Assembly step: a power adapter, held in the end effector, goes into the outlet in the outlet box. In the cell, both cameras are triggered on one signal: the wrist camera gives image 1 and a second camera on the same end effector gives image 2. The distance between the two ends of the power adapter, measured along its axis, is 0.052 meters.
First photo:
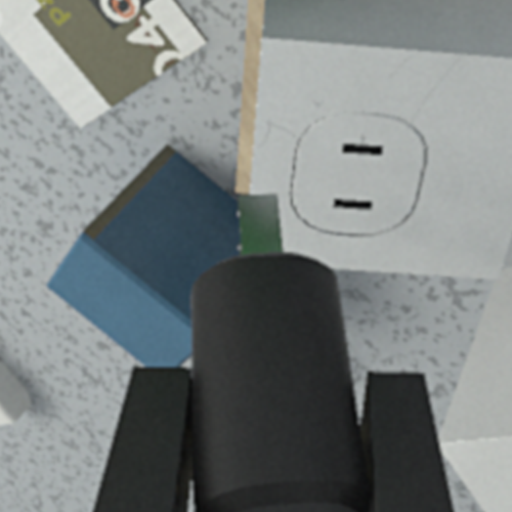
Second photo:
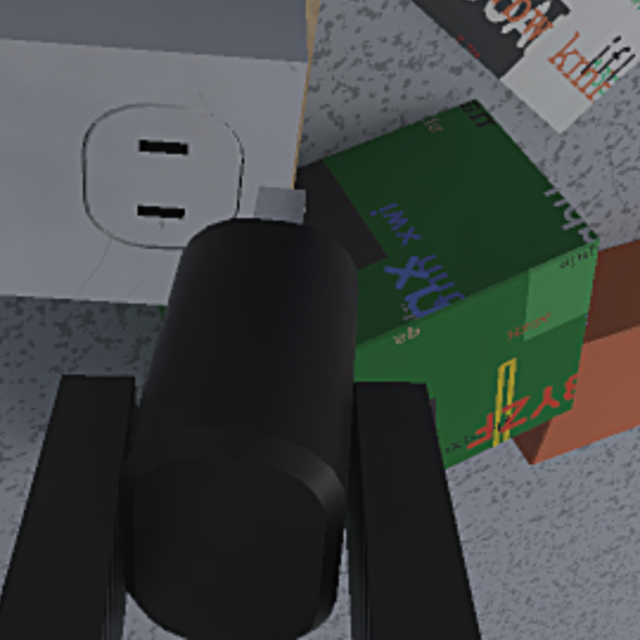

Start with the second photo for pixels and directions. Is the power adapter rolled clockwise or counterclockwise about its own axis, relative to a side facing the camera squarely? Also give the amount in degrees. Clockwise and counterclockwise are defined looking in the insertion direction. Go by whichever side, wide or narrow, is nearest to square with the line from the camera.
5° counterclockwise
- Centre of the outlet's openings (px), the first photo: (357, 177)
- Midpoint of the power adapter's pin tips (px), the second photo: (280, 229)
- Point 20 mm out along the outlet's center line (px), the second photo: (149, 286)
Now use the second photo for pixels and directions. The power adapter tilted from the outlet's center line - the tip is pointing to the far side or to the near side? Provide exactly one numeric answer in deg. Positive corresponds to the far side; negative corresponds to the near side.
8
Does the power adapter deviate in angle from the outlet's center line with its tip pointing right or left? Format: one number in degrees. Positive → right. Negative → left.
6
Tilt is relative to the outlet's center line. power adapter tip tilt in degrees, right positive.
6
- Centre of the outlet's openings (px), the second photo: (162, 180)
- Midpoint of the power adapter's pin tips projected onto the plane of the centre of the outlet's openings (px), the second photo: (280, 177)
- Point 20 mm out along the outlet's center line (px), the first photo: (363, 261)
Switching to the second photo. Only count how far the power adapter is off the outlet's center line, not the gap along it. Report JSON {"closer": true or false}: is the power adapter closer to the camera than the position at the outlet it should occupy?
{"closer": true}
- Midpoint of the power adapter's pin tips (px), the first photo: (257, 220)
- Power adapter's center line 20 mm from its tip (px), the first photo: (265, 325)
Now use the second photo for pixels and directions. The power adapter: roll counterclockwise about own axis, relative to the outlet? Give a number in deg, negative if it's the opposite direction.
3
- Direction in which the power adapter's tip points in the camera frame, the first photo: [-0.10, -0.71, 0.70]
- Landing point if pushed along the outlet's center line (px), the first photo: (260, 179)
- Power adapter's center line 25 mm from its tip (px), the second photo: (259, 359)
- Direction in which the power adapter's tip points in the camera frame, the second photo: [0.10, -0.48, 0.87]
